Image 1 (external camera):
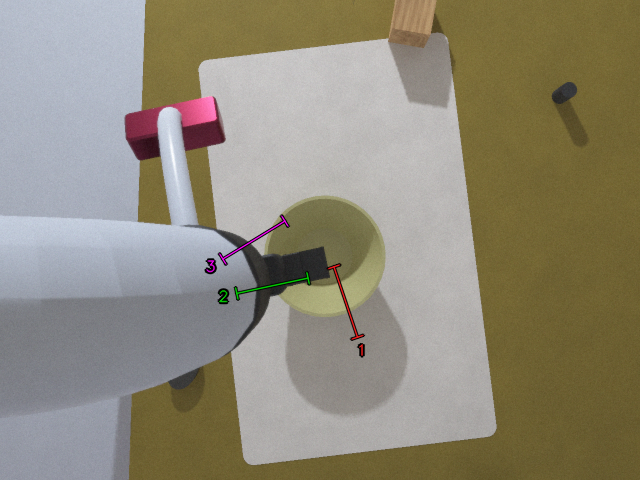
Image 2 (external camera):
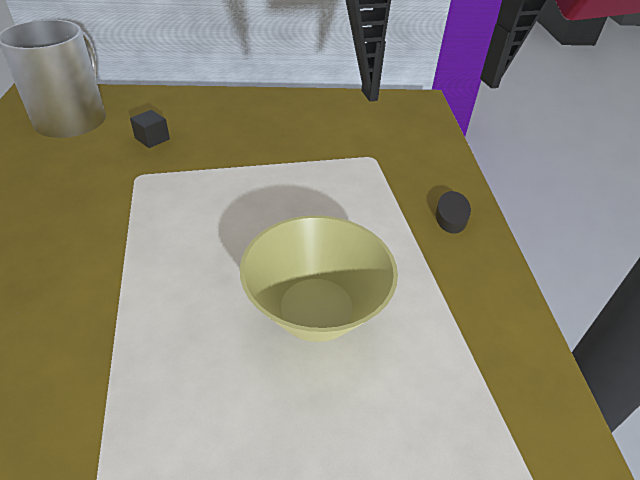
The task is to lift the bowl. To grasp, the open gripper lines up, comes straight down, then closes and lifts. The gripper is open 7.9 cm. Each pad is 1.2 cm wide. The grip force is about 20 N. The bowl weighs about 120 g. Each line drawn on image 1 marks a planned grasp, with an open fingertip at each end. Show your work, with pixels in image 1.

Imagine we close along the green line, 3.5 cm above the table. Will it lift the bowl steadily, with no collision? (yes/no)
Open fingertips: (236, 293) and (308, 278)
Way in: clear.
The fingers overlap it by 2.0 cm from their tips.
Width at the pads: 1.8 cm
Once gripped, the pads press on it about 20° from head-on.
Weight: about 120 g
Center of mass: (324, 256), 5.7 cm horizontally from the middle of where it's gripped
That's more twist than the pads can resist.
Answer: no
